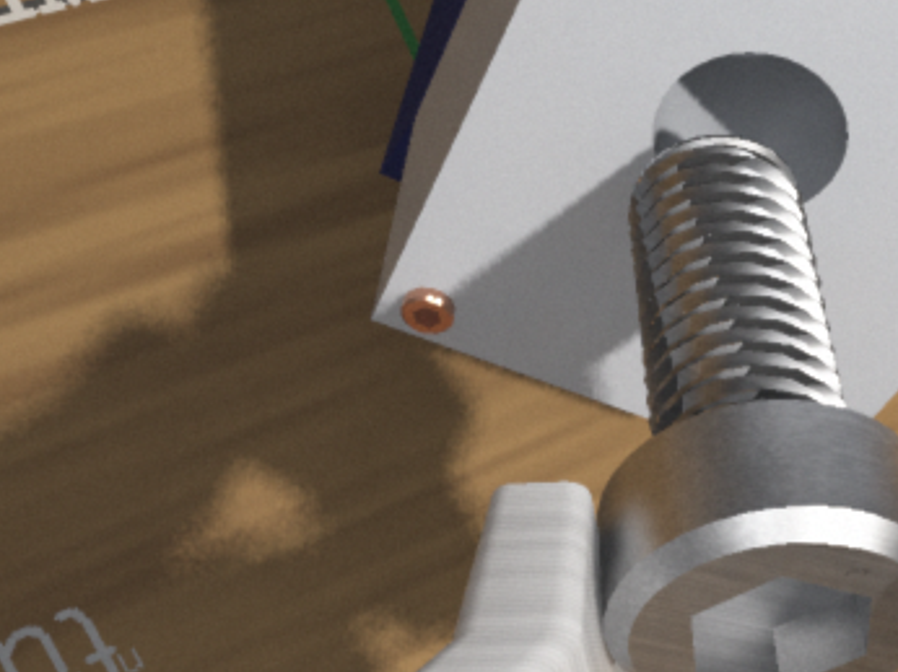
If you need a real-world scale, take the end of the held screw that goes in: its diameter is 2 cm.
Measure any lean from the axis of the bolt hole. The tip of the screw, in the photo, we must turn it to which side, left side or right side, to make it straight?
right

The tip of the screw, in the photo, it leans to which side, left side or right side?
left

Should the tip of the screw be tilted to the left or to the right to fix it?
The tip should be tilted to the right.

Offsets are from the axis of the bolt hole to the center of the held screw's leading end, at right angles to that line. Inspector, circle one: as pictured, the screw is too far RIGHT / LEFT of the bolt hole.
Left

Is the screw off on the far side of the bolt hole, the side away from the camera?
Yes
